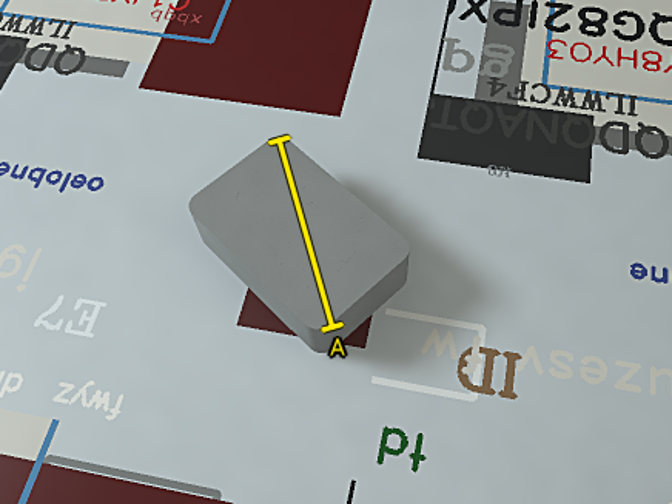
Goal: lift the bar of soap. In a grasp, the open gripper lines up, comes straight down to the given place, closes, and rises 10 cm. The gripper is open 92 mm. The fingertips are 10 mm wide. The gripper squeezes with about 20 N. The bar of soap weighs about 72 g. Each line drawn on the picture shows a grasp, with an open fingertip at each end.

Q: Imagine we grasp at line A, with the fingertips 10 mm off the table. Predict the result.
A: A finger hits the bar of soap on the way in.
